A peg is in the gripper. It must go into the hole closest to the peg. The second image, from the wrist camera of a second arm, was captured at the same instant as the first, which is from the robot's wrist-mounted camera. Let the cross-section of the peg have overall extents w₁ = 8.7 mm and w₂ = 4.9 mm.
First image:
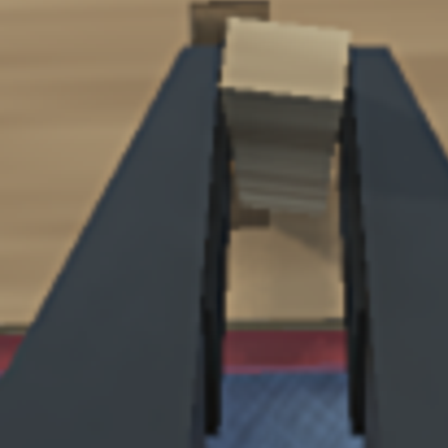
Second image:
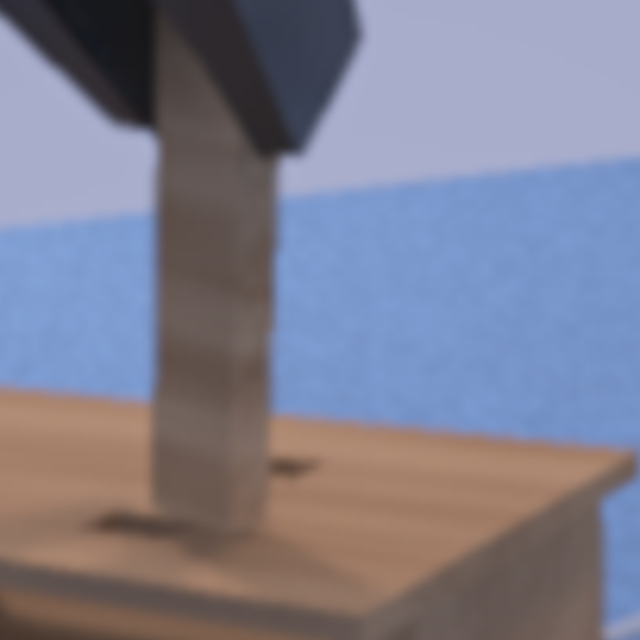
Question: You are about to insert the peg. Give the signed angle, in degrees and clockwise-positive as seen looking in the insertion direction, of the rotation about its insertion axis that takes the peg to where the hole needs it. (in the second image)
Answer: -7°
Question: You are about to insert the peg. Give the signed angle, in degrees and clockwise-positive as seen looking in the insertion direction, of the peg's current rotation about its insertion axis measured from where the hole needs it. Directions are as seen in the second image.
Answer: +7°
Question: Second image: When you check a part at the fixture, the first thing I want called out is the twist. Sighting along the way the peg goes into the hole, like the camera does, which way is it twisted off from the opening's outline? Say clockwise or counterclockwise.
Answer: clockwise
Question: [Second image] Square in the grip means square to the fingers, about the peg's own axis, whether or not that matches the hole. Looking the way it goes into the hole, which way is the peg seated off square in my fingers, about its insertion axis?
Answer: Clockwise
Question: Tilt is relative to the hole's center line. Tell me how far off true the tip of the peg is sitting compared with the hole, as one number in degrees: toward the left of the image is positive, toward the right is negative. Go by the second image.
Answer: 6°
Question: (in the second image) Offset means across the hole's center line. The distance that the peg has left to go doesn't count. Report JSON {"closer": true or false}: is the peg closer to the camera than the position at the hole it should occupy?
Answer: {"closer": true}
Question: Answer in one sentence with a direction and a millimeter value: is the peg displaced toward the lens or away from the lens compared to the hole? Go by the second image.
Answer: It is displaced 3.0 mm toward the lens.
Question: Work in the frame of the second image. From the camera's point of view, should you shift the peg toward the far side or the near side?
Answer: The far side
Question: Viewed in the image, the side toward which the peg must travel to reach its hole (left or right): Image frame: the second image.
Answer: Left
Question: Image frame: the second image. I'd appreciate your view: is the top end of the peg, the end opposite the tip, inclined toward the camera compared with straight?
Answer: Yes
